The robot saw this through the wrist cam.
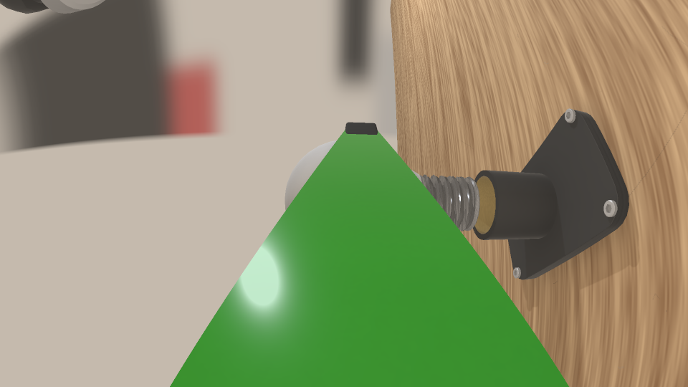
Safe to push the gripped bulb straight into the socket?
Yes. It's lined up and straight, so push it straight in.
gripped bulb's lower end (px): [469, 204]
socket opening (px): [482, 204]
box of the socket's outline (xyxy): [471, 176, 495, 233]
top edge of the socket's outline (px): [483, 176]
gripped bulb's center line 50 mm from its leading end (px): [363, 201]
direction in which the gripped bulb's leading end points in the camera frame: [1.00, 0.03, -0.01]
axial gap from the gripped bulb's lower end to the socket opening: 7.0 mm
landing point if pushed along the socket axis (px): [482, 204]
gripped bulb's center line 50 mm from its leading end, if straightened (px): [363, 201]
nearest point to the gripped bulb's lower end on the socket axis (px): [469, 204]
